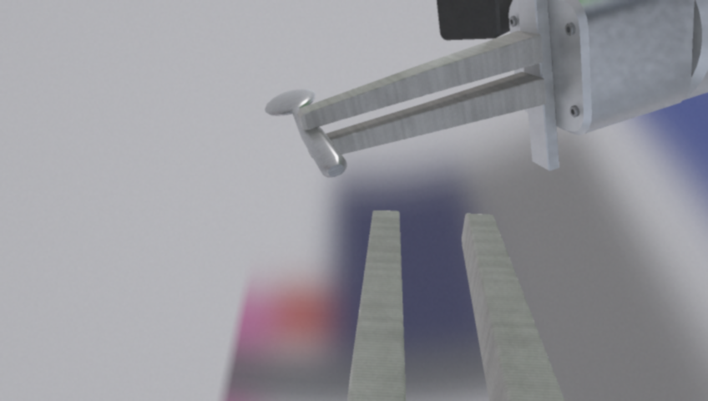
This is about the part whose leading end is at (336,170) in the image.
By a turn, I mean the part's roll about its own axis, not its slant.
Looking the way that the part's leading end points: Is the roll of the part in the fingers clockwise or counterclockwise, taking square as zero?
Clockwise
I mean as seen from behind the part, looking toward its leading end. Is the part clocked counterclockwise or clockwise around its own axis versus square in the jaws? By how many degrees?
Clockwise, 4 degrees
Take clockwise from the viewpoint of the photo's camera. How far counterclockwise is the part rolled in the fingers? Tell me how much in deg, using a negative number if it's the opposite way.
4
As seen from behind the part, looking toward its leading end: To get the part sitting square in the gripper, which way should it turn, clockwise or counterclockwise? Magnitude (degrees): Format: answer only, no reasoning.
Counterclockwise, 4 degrees
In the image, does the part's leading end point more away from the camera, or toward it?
Toward
